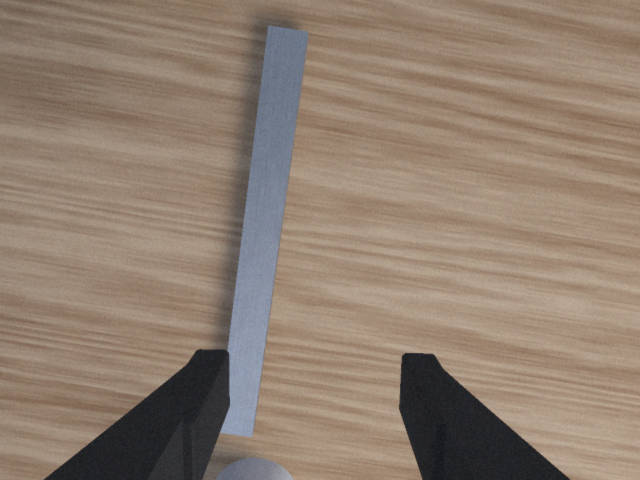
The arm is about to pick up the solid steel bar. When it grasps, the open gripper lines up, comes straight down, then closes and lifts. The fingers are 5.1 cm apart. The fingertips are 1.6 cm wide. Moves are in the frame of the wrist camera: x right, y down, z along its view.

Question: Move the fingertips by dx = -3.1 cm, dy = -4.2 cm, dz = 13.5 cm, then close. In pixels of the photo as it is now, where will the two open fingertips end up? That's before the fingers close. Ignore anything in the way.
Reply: (222, 239) and (307, 241)

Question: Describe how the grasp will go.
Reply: It's held firmly, and lifts cleanly.

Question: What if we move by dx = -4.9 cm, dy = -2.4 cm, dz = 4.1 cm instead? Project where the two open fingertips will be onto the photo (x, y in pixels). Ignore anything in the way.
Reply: (126, 286) and (257, 289)

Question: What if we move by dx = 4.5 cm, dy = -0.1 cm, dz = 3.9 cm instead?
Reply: (367, 345) and (499, 347)

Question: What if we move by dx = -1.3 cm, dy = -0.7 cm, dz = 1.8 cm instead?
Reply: (200, 342) and (350, 344)

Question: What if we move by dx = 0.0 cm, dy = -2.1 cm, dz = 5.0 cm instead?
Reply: (254, 291) and (378, 293)

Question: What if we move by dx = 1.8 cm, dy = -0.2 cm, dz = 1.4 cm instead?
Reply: (294, 362) and (448, 364)

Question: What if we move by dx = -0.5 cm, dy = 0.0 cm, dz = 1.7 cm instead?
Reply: (224, 364) and (375, 366)

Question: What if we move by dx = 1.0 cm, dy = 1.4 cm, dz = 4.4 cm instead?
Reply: (276, 381) and (405, 383)

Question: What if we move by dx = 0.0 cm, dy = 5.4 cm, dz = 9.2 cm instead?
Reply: (266, 431) and (367, 433)
